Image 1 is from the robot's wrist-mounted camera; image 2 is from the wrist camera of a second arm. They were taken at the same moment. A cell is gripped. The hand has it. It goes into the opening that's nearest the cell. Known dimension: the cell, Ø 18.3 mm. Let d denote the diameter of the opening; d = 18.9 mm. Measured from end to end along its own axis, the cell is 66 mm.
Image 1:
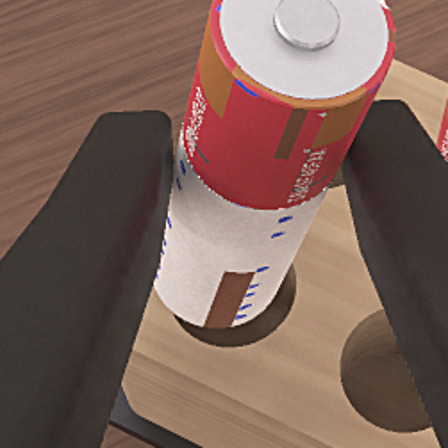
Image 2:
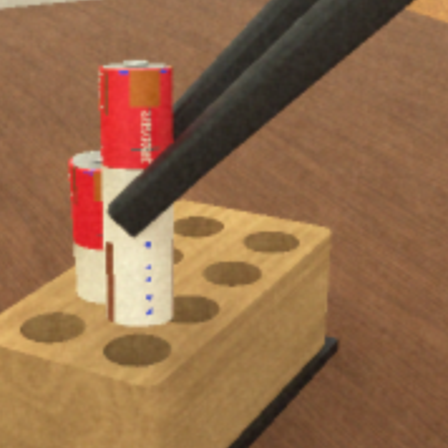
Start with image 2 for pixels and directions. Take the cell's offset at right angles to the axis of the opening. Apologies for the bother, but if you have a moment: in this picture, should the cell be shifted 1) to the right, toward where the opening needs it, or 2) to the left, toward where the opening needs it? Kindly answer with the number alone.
2

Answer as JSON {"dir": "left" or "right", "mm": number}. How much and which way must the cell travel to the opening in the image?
{"dir": "left", "mm": 1}

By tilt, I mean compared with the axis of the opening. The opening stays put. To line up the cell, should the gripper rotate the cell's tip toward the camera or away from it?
Rotate the tip 9.9° away from the camera.

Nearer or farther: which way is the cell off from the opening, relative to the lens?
Nearer

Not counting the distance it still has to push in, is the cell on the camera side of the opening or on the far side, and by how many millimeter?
On the camera side, 2 mm.

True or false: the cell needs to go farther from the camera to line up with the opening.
True
